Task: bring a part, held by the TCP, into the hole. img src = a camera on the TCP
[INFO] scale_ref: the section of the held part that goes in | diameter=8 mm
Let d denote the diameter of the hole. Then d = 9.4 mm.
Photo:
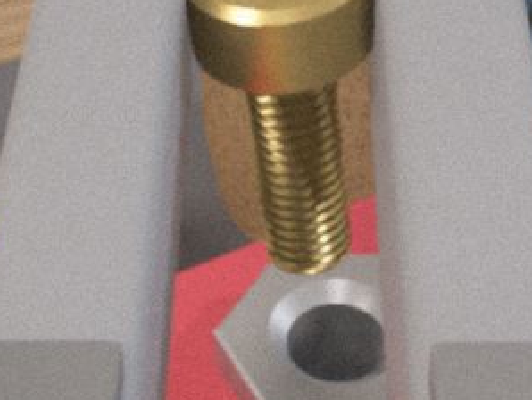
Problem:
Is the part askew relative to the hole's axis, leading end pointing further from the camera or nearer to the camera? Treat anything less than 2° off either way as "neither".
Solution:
neither
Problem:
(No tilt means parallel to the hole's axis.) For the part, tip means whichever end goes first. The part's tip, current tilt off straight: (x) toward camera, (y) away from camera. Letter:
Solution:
x
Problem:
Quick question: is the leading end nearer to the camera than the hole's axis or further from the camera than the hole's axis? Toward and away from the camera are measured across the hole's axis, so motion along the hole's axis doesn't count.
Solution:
further
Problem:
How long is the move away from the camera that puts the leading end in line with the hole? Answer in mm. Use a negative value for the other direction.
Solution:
-3
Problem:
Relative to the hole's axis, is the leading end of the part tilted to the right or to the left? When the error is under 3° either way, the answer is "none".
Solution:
right
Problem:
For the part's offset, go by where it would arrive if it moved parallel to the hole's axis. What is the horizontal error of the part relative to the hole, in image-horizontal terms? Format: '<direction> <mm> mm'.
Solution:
left 3 mm
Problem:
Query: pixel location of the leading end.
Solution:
[308, 245]
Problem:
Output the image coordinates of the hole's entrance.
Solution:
[336, 330]
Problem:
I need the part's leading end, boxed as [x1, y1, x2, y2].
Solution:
[266, 216, 350, 276]
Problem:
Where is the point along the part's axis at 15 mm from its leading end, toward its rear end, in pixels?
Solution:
[294, 119]
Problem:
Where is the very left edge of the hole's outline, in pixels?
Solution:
[286, 328]
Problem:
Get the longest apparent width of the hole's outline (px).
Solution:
101 px
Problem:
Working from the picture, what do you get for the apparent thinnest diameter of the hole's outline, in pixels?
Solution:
78 px
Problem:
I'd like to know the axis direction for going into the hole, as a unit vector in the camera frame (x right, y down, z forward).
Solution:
[-0.02, 0.80, 0.60]
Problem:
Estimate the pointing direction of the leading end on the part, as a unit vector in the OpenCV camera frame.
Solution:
[0.08, 0.81, 0.58]
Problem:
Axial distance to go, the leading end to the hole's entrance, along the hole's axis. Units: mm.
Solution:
8 mm
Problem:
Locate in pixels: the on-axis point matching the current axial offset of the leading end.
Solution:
[339, 271]
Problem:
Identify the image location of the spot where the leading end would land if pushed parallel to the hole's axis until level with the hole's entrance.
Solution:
[307, 304]
